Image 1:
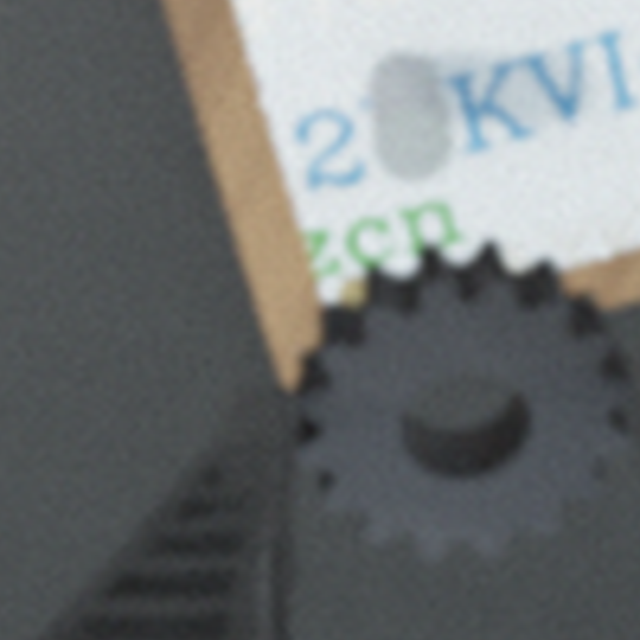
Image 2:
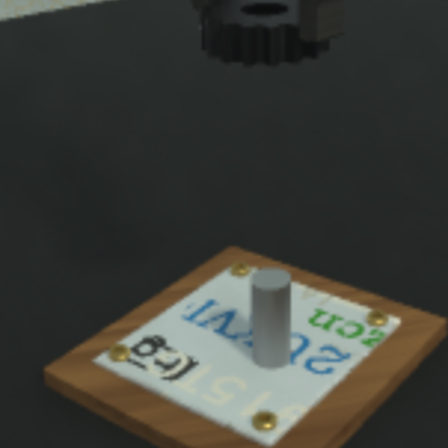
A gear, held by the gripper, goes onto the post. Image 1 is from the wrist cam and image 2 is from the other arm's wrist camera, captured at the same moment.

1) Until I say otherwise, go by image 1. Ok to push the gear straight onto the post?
Yes. It's lined up and straight, so guide it straight on.

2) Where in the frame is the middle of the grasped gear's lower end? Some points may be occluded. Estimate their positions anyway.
(457, 378)

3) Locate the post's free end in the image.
(413, 145)

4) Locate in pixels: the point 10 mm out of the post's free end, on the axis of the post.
(418, 171)

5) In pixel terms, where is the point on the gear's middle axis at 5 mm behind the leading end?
(461, 403)

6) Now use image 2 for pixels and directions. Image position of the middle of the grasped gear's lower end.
(265, 46)

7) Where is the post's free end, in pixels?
(270, 278)

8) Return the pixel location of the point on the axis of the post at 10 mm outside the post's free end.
(270, 247)

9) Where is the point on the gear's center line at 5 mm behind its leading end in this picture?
(265, 26)

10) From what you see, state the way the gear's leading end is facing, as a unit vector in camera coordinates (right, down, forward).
[0.03, 0.91, 0.40]

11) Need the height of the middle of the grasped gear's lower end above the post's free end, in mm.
67

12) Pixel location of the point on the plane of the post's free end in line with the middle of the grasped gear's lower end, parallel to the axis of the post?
(270, 278)

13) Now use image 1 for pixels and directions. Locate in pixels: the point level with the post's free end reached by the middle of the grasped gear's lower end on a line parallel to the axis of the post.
(413, 145)

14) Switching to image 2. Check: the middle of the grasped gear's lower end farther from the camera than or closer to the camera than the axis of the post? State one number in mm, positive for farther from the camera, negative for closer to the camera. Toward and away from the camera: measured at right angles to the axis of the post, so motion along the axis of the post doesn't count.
0
